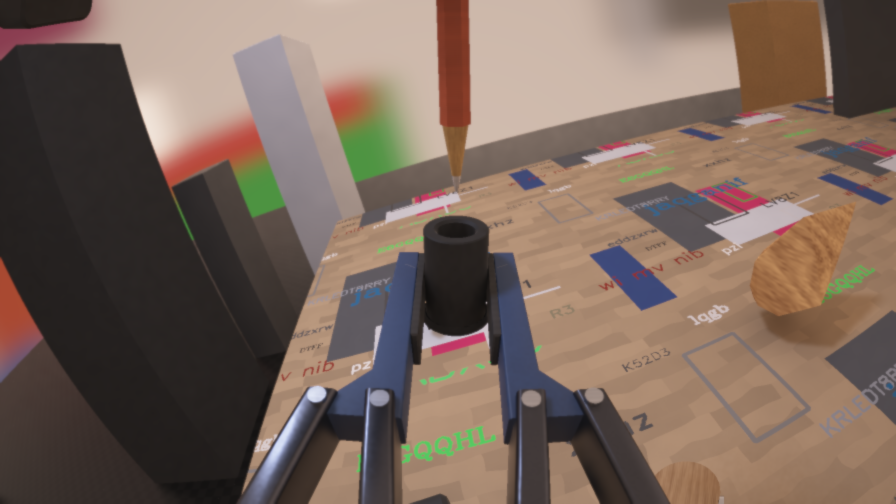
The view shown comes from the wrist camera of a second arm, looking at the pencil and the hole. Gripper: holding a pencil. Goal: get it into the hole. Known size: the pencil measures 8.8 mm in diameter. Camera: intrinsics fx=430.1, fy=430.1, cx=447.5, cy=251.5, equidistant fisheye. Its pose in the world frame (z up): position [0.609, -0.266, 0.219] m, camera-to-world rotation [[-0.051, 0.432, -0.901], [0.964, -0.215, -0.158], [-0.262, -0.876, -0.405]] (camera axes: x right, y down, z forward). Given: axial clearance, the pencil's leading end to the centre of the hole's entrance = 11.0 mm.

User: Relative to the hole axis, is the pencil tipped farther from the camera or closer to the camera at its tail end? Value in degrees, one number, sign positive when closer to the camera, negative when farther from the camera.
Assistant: -1
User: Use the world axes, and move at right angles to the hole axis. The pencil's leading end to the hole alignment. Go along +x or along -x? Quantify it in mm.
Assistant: +x, 2.1 mm
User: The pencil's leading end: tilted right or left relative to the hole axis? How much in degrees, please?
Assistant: right, 1°
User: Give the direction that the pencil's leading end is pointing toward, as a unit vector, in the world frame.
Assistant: [-0.03, -0.24, -0.97]
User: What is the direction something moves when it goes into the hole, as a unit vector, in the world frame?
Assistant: [-0.05, -0.26, -0.96]
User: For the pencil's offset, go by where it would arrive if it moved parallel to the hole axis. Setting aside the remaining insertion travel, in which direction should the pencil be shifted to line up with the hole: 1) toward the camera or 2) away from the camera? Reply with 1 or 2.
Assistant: 1
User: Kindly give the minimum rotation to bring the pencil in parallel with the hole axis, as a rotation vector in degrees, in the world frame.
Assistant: [-1, 1, 0]
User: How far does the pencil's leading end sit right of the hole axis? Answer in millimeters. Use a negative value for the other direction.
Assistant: 0.1
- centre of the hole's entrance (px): [456, 228]
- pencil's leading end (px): [456, 191]
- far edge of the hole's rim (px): [456, 220]
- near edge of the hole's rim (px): [456, 236]
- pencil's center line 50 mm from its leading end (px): [452, 19]
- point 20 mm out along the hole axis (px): [456, 164]
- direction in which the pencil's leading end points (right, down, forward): [0.02, 0.89, 0.45]
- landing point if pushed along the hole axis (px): [456, 225]
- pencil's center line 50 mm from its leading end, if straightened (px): [456, 19]
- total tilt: 2°
